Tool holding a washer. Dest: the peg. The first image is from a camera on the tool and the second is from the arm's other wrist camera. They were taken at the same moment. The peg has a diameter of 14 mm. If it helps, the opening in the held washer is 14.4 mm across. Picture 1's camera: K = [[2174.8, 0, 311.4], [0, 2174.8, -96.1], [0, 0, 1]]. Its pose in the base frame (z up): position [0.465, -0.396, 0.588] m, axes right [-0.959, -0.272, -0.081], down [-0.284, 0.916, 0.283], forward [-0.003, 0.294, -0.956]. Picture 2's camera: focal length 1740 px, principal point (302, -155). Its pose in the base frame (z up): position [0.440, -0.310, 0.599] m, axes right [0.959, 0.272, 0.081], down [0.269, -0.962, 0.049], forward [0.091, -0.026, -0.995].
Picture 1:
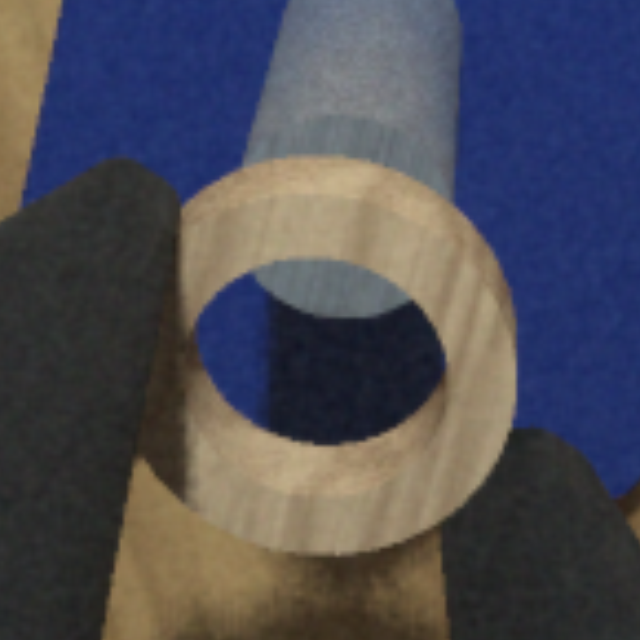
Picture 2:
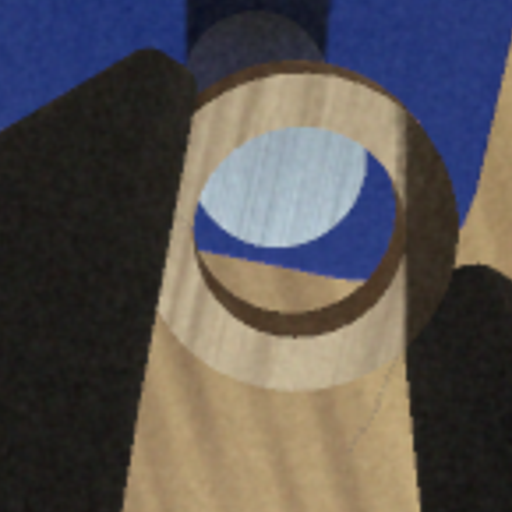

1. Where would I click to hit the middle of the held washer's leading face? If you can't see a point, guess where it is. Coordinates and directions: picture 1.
(322, 331)
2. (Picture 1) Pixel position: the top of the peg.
(341, 218)
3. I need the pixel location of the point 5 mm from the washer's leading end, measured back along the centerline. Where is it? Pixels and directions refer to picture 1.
(315, 375)
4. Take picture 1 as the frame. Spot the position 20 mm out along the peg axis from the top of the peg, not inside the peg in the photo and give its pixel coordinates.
(316, 374)
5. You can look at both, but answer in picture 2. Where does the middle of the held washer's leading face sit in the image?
(293, 211)
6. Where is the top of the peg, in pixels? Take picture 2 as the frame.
(278, 160)
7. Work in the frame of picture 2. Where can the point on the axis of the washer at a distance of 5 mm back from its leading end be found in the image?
(299, 230)
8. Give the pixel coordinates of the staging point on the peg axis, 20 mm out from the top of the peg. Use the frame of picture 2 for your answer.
(298, 228)
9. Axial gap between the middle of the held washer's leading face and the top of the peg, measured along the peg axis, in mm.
15.3 mm
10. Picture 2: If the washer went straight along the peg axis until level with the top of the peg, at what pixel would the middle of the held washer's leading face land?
(279, 161)
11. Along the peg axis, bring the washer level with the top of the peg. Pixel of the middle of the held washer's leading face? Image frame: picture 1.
(341, 216)
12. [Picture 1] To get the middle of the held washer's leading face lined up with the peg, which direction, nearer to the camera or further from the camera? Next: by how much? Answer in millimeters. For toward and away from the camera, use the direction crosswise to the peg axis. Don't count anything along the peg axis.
Further, 0.1 mm
